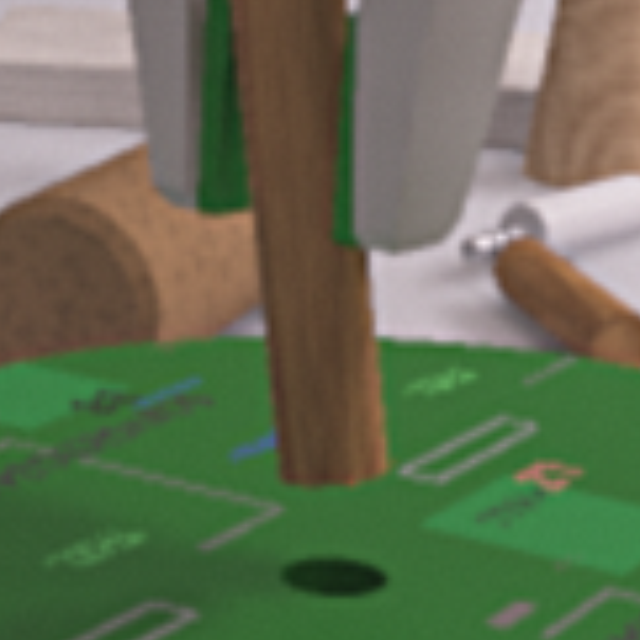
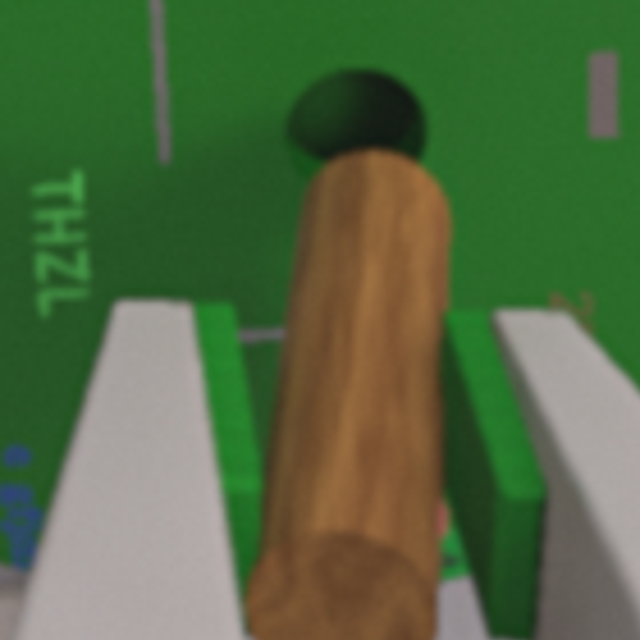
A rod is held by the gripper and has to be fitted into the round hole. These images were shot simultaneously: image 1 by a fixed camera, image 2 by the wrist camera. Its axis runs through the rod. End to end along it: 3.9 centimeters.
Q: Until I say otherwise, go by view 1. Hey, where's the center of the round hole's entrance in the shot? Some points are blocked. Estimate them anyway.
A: (334, 576)

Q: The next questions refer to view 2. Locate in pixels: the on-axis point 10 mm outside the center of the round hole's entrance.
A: (376, 207)

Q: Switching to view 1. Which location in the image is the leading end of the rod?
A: (333, 473)

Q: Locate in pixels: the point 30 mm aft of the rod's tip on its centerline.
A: (298, 98)

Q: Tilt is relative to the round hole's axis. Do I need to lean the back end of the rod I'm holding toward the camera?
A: Yes.

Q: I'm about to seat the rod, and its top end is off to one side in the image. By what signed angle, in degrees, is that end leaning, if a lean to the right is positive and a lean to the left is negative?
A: -8°

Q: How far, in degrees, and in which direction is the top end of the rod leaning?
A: 8° to the left

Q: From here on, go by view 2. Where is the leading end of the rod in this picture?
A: (375, 218)

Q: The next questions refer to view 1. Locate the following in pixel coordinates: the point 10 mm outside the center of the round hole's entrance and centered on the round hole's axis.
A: (340, 464)

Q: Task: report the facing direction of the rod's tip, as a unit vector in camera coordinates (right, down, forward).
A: [0.09, 0.92, 0.37]

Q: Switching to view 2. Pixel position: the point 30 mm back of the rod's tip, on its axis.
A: (350, 504)

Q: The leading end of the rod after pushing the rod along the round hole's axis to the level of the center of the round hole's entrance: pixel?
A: (356, 148)

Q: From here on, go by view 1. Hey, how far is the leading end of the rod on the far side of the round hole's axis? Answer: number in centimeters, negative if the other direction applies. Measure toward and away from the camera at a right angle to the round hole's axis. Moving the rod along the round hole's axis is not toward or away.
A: -0.1

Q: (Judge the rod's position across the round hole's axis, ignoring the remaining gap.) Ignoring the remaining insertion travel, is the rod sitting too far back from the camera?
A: No.

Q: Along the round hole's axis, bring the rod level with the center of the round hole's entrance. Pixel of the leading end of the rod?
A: (327, 580)

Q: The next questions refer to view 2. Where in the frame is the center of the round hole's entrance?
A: (356, 133)
